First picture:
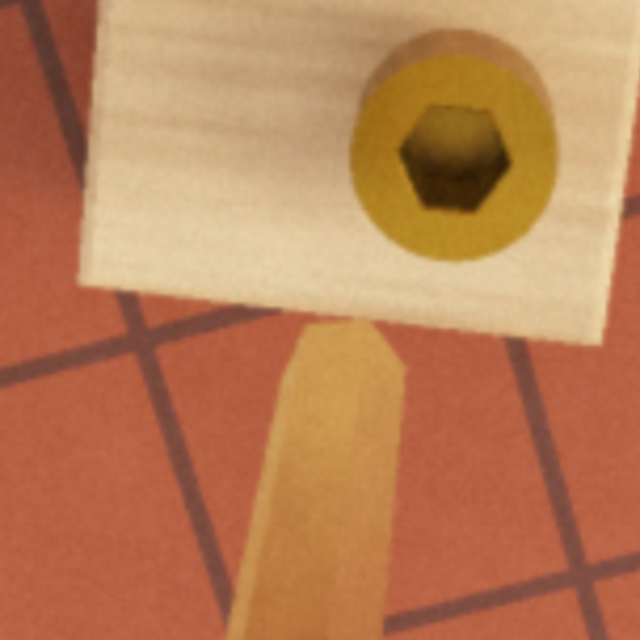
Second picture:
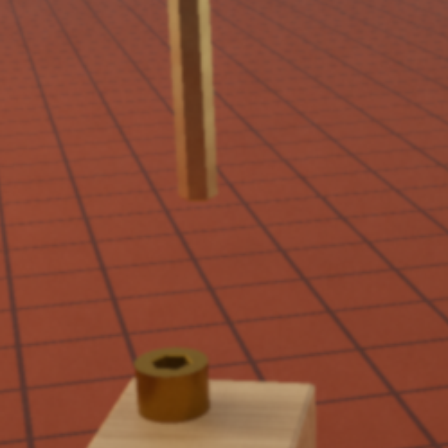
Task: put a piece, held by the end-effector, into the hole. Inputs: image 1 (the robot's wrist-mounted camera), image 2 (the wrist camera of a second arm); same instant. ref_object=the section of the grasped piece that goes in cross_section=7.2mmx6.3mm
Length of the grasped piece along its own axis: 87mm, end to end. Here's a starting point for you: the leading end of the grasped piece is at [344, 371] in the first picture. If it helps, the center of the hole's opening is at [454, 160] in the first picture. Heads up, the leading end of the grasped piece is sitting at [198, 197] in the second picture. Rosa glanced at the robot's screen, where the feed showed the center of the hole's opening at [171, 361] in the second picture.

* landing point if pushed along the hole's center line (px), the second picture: [205, 350]
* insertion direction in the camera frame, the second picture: [0.03, 0.94, 0.34]
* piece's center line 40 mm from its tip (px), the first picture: [306, 619]
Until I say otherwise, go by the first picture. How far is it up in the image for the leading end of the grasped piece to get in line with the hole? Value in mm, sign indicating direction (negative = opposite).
6
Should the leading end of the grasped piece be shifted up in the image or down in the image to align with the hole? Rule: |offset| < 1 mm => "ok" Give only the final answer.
up
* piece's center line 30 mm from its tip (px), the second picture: [190, 35]
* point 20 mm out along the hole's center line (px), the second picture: [165, 262]
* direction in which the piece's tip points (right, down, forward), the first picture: [0.02, -0.38, 0.93]
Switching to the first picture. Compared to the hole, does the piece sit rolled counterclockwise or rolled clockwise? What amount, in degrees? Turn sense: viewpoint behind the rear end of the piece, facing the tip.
counterclockwise, 12 deg
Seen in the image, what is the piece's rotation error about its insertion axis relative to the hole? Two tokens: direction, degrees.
anticlockwise 12
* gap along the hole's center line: 31 mm
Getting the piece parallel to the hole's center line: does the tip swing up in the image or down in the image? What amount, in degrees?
0 deg
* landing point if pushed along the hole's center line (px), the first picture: [364, 241]
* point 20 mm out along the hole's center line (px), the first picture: [450, 232]
